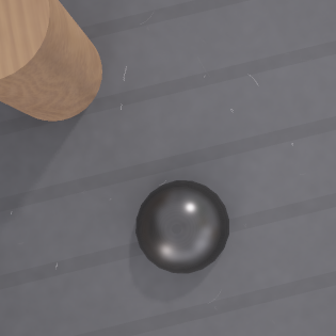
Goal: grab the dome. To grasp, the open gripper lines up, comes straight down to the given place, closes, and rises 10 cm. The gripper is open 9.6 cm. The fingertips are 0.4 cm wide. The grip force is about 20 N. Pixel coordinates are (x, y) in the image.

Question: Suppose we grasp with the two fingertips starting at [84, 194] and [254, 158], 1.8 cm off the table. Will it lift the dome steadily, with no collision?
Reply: No.
